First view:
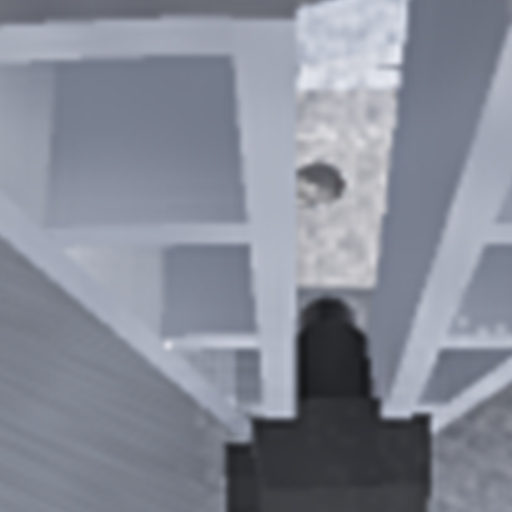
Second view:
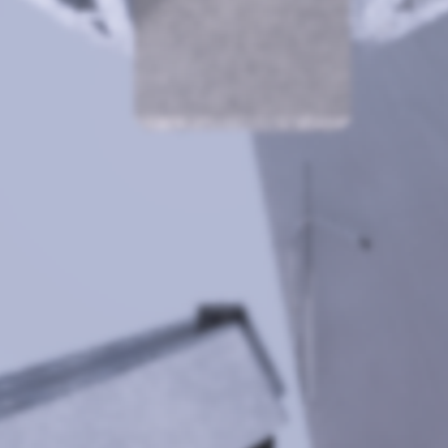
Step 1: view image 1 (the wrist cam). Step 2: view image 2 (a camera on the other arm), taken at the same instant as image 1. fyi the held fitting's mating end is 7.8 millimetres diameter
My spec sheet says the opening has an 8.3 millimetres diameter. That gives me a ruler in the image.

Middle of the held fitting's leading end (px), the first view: (326, 317)
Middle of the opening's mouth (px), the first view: (316, 185)
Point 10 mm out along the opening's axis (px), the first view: (323, 226)
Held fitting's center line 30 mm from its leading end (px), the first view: (342, 485)
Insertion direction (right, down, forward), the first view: [-0.09, -0.76, 0.64]
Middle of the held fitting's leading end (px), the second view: (221, 306)
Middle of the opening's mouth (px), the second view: (203, 129)
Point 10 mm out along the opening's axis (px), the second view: (203, 196)
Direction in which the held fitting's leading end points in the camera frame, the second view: [0.00, -1.00, 0.00]
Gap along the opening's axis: 26.9 mm
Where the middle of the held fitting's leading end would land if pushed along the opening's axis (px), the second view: (221, 129)
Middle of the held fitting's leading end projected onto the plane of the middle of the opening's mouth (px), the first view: (309, 200)

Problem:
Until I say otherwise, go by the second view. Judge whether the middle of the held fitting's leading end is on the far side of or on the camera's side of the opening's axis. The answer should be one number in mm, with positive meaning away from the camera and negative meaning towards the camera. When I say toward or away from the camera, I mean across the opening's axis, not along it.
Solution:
+0.9

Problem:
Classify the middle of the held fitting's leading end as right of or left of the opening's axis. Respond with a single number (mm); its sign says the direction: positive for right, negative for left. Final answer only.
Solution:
+2.6

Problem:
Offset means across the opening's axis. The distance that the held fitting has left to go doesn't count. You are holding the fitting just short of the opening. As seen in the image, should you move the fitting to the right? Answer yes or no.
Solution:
No

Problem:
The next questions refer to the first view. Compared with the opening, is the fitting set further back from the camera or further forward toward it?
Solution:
Further back

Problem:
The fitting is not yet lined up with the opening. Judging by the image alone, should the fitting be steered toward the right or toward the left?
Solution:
Toward the right
